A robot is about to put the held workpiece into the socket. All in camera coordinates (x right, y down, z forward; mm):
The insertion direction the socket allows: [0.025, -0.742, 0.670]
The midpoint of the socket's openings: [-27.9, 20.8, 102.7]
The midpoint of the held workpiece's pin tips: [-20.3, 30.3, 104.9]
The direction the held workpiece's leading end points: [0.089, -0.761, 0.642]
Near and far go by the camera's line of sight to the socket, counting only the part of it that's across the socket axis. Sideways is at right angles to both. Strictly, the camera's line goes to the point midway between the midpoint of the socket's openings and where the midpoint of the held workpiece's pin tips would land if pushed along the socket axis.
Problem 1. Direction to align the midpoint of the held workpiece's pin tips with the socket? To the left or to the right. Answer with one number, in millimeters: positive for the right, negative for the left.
-9.6
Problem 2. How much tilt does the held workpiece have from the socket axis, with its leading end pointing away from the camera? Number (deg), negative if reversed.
-3
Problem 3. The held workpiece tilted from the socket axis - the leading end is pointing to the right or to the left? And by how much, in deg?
Right, 3°
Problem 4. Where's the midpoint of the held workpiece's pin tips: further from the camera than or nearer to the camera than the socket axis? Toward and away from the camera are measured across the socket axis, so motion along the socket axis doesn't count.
Further
